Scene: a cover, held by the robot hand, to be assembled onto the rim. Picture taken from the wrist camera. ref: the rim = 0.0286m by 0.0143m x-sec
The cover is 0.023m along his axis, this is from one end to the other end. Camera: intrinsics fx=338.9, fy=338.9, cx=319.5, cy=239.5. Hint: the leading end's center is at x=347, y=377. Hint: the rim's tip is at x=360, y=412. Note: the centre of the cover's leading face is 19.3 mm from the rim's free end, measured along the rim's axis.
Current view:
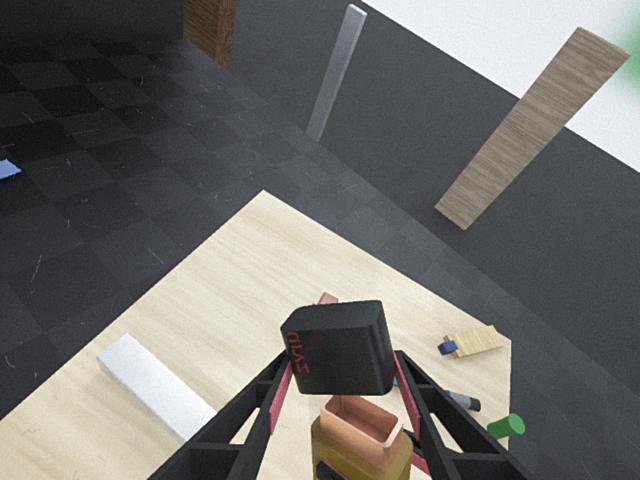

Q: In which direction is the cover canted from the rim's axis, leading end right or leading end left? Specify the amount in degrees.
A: 13° right
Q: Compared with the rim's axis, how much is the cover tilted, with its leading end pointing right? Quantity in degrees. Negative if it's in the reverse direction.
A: 13
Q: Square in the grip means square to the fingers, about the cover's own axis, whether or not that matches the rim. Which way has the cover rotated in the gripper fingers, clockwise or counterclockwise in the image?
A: Clockwise
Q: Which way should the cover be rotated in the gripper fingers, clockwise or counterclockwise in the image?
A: Counterclockwise
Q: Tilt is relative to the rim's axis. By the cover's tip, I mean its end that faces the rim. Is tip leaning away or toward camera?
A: toward
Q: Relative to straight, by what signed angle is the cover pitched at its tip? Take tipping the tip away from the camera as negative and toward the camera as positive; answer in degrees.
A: +8°
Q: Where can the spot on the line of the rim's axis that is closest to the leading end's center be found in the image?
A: x=361, y=371
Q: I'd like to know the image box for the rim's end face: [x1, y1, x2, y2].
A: [317, 382, 405, 449]
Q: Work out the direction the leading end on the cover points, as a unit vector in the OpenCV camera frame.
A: [0.24, 0.95, 0.21]
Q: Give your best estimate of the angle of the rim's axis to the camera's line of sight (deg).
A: 41
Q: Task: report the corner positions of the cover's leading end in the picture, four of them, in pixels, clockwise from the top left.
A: x=312, y=362, x=397, y=360, x=391, y=397, x=294, y=395
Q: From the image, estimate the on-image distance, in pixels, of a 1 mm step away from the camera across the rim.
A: 2.3
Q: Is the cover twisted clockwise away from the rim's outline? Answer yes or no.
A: No
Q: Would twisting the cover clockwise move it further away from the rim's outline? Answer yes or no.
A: No
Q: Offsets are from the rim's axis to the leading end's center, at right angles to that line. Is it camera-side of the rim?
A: Yes.
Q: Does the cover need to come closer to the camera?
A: No.
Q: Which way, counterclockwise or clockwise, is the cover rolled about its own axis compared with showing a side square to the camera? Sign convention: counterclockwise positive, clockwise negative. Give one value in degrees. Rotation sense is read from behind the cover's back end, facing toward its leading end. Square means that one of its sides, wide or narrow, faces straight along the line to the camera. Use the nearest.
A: -24
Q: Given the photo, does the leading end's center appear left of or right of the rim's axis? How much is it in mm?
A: 4.8 mm left
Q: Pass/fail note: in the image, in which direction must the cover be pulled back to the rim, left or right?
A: Right
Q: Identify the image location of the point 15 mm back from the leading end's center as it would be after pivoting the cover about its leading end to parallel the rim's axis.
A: x=347, y=341
